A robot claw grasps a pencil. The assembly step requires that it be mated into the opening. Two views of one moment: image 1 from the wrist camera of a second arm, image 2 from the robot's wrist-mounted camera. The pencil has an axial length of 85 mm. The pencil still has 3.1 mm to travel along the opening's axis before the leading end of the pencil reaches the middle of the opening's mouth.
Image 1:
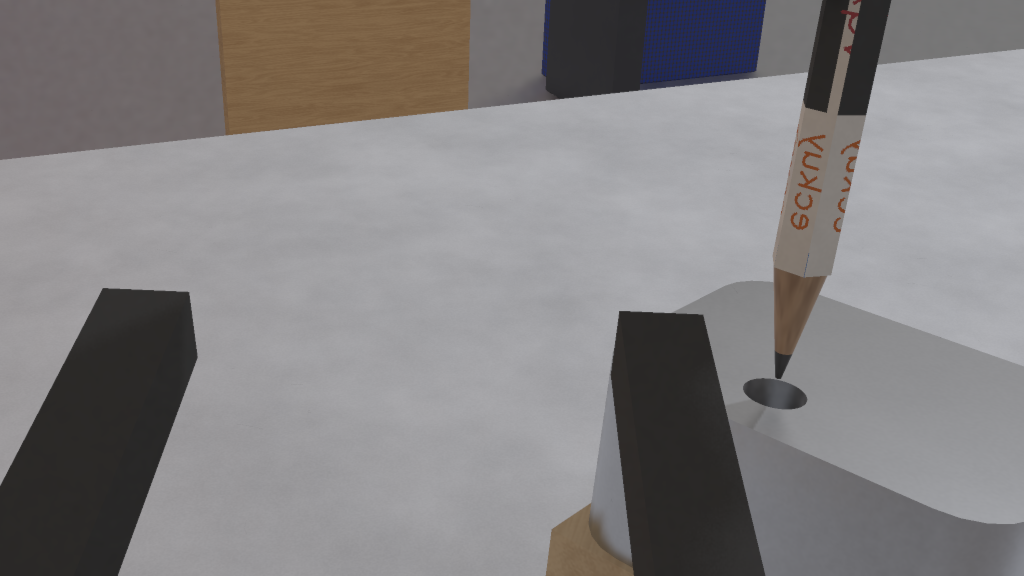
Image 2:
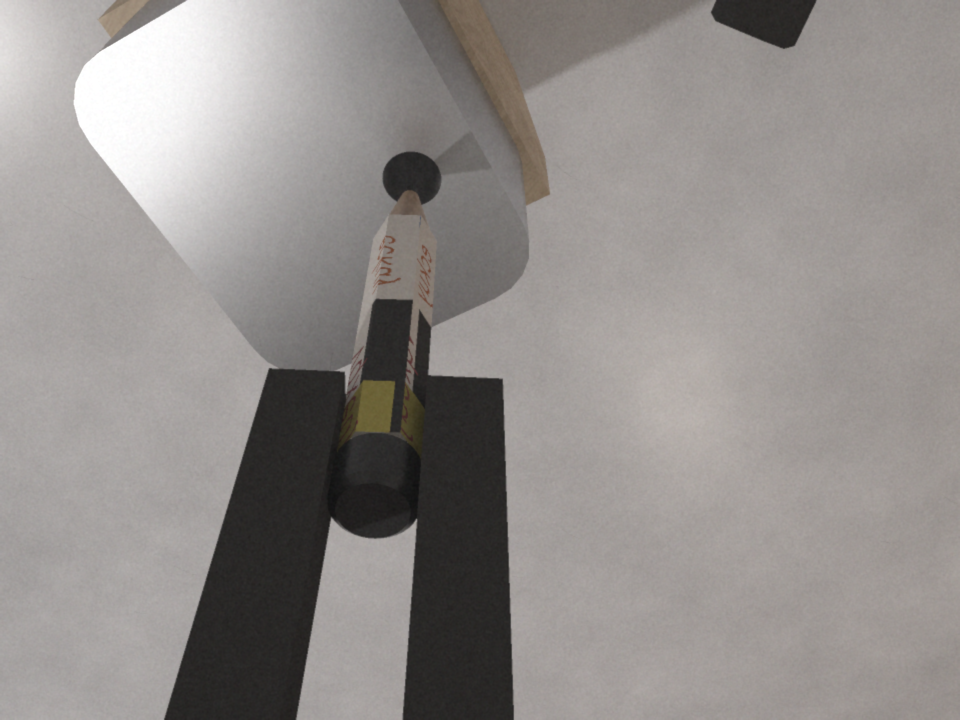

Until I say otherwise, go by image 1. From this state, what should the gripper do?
It's lined up and straight, so guide it straight in.

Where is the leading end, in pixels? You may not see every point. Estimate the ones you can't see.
(778, 377)

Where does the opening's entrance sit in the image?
(774, 393)

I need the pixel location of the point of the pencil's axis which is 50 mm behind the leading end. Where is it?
(838, 87)

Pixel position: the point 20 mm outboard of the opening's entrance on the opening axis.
(797, 286)

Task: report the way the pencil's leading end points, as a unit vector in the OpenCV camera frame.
[-0.09, 0.91, 0.40]

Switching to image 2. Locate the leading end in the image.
(411, 186)

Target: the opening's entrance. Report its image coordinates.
(411, 179)

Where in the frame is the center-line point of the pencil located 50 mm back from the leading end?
(393, 338)

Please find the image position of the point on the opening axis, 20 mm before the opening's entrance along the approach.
(405, 229)

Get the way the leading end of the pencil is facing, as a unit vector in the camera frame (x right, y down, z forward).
[-0.01, -0.57, 0.82]

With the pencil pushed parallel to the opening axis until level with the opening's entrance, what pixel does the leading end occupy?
(412, 178)

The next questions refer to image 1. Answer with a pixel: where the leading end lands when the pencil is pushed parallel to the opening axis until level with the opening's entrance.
(774, 393)
